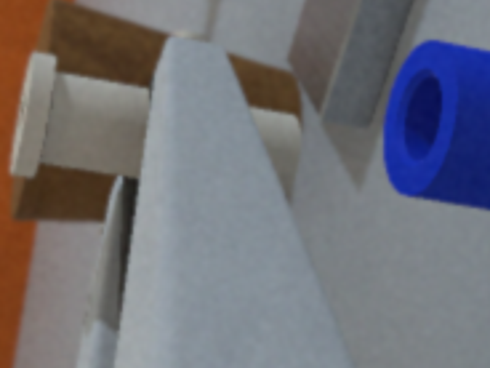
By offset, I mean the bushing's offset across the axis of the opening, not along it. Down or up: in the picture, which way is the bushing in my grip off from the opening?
down
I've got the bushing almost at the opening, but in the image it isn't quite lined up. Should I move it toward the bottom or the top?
top
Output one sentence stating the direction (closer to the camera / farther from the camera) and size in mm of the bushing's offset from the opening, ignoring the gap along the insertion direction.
The bushing is 3.9 mm closer to the camera.
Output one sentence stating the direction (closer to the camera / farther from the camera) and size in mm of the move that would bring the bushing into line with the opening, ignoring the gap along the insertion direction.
Move it 3.9 mm farther from the camera.
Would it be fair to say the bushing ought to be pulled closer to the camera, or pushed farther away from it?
pushed
